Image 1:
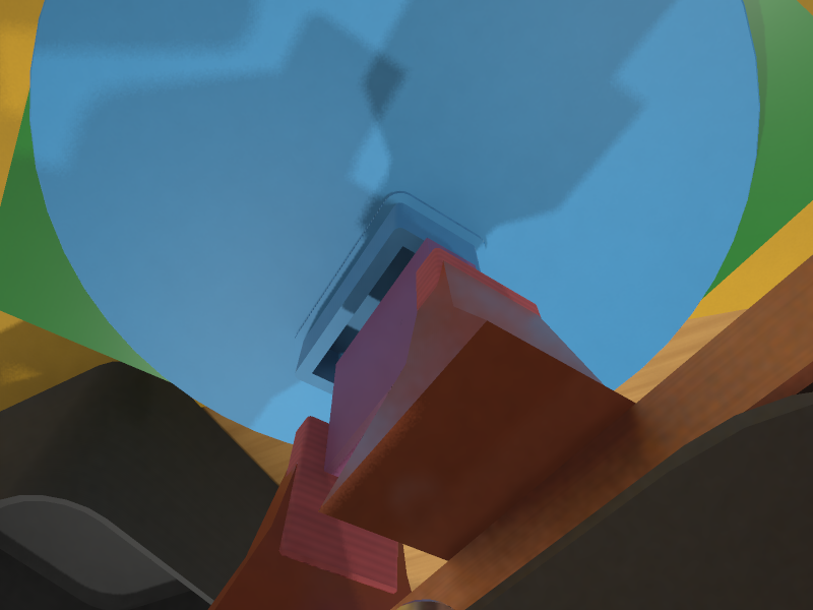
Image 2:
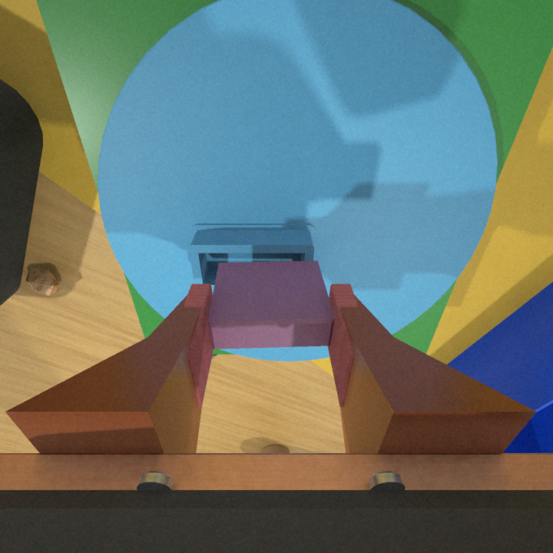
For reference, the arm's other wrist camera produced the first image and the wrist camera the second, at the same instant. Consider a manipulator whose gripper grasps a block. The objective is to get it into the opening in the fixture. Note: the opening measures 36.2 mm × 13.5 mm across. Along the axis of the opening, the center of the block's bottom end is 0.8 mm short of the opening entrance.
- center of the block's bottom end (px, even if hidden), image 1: (401, 314)
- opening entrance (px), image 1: (382, 329)
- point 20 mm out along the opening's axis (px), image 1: (378, 398)
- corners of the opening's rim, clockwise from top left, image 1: (402, 246), (462, 280), (366, 398), (311, 373)
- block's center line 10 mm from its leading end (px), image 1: (403, 344)
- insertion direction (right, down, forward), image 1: [0.00, -0.55, 0.83]
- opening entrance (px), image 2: (252, 269)
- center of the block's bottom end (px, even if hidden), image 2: (268, 273)
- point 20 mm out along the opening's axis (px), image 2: (248, 306)
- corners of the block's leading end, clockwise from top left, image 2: (222, 263), (314, 261), (312, 282), (224, 284)
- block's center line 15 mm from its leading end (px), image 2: (269, 300)
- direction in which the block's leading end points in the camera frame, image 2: [-0.04, -0.57, 0.82]
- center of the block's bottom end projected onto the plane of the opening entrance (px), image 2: (268, 271)
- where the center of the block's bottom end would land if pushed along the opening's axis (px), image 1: (401, 311)
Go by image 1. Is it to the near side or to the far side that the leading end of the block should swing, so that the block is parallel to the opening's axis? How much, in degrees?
1° to the near side
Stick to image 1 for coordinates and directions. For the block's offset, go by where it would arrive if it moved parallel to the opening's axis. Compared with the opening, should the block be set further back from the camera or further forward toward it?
Further back
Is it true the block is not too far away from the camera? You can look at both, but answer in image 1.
Yes
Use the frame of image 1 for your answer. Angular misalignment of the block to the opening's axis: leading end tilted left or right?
left
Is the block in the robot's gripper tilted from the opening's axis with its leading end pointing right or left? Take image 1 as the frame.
left
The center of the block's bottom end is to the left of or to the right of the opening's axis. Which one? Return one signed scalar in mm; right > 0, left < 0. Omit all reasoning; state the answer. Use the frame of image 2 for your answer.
5.8
